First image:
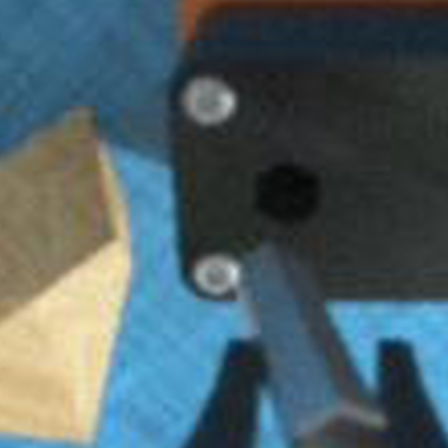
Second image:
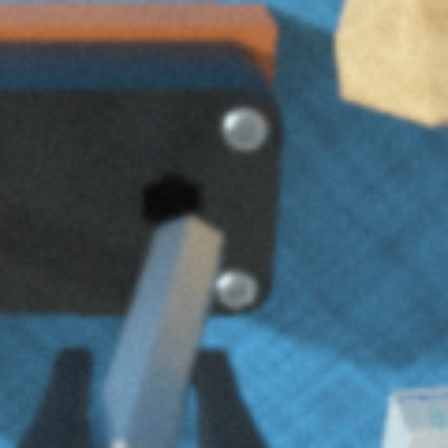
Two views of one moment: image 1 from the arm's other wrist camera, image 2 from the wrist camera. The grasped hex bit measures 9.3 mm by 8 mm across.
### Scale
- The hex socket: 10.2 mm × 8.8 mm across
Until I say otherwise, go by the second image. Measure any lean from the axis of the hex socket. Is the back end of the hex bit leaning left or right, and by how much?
Left, 13°

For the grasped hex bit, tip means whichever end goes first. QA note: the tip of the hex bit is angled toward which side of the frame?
Right

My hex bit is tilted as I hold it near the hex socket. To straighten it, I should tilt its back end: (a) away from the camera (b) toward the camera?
b

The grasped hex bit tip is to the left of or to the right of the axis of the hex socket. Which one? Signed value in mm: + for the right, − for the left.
2.0

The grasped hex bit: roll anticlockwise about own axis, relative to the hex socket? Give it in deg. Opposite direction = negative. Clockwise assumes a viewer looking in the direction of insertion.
0

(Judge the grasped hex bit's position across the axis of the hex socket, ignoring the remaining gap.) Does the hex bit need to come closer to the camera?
No.

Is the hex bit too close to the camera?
Yes.
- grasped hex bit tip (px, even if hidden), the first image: [268, 276]
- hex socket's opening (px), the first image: [287, 194]
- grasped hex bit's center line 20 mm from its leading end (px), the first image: [300, 353]
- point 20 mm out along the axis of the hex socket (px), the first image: [282, 272]
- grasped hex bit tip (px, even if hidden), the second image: [190, 244]
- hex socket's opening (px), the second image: [172, 204]
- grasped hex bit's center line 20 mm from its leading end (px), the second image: [160, 350]
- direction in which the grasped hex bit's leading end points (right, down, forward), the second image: [0.20, -0.46, 0.86]
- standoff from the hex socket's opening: 16.8 mm
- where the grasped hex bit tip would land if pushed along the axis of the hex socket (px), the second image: [185, 188]
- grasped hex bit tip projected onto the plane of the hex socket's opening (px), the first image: [274, 210]
